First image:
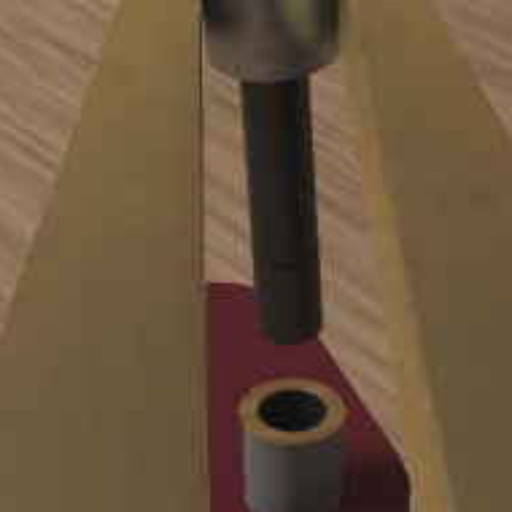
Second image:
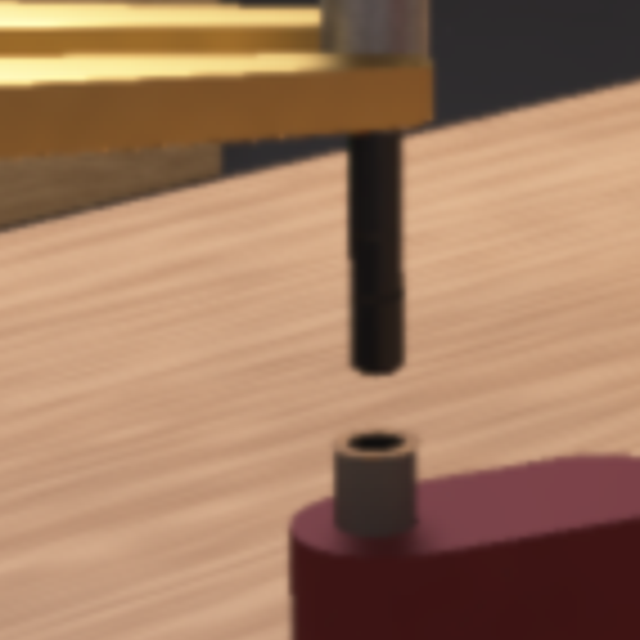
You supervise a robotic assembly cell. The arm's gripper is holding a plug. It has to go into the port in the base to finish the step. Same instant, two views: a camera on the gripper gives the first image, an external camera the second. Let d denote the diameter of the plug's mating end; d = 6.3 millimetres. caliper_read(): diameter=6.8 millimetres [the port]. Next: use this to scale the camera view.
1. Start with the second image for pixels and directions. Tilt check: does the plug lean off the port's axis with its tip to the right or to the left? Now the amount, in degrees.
0.5 degrees right

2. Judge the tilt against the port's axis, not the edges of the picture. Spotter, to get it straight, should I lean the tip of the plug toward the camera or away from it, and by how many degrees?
Away from the camera, 2.4°

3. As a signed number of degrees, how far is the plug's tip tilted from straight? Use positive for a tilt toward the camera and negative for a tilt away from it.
+2.4°

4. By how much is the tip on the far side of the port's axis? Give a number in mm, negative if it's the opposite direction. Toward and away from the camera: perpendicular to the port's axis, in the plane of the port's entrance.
0.0

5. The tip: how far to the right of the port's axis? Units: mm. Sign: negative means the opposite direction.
0.2
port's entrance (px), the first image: (292, 410)
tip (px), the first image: (290, 333)
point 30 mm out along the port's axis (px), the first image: (288, 135)
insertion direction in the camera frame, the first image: [0.03, 0.94, 0.35]
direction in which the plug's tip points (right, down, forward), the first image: [0.07, 0.93, 0.35]
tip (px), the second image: (377, 371)
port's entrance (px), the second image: (376, 442)
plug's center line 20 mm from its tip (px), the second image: (375, 204)
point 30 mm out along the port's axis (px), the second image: (375, 195)
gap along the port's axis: 8.7 mm
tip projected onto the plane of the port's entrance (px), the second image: (377, 442)
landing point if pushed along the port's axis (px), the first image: (292, 409)
